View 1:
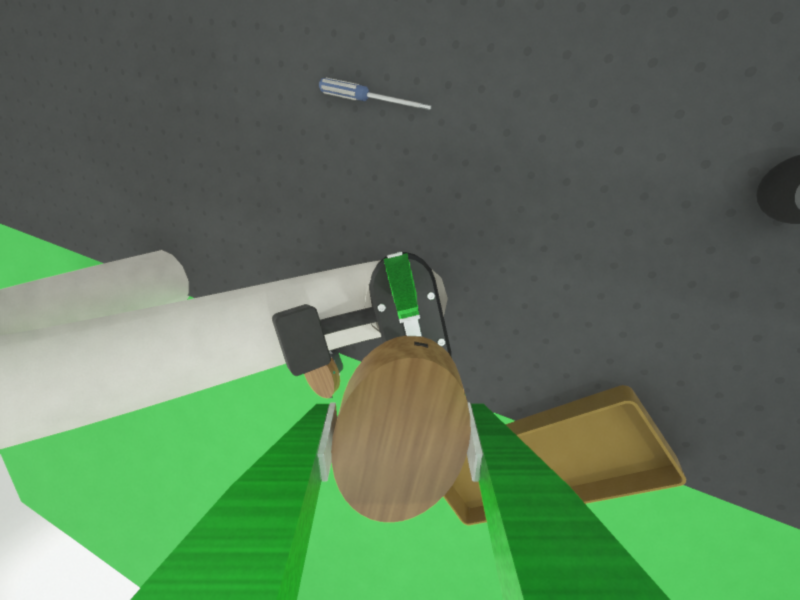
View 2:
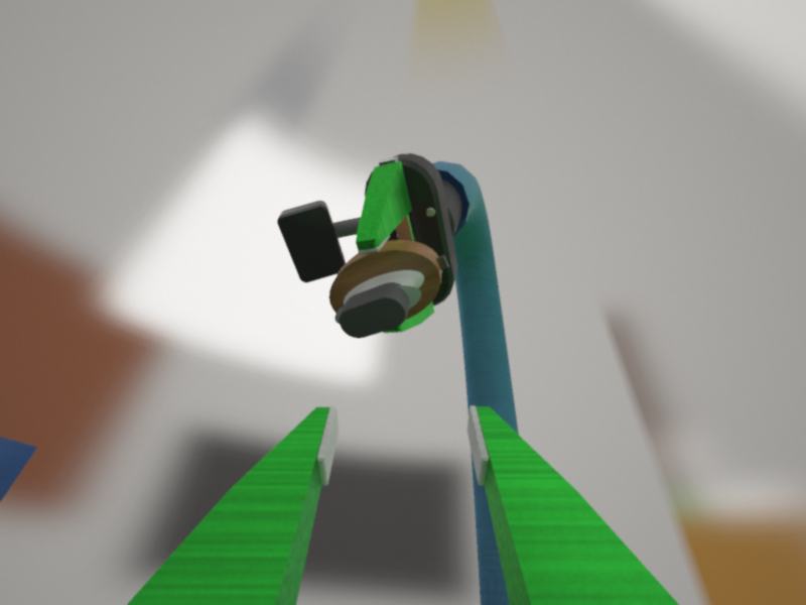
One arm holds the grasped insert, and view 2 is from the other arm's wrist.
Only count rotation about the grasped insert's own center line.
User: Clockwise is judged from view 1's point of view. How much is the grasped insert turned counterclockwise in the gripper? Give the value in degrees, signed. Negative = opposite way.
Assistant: -11.6
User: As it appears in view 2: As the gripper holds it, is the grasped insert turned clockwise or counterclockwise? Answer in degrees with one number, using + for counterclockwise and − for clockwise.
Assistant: 11.6
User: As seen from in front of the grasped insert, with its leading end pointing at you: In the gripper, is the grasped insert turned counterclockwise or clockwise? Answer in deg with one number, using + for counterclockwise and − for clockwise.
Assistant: 11.6
